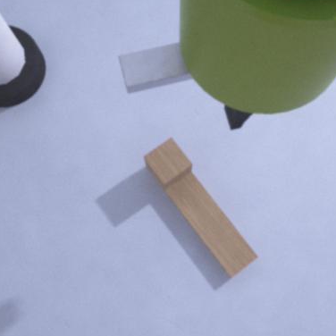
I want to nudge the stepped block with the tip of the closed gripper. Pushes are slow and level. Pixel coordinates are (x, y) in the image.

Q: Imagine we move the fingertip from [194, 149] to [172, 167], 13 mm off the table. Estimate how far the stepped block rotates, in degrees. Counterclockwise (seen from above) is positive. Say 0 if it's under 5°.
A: 15
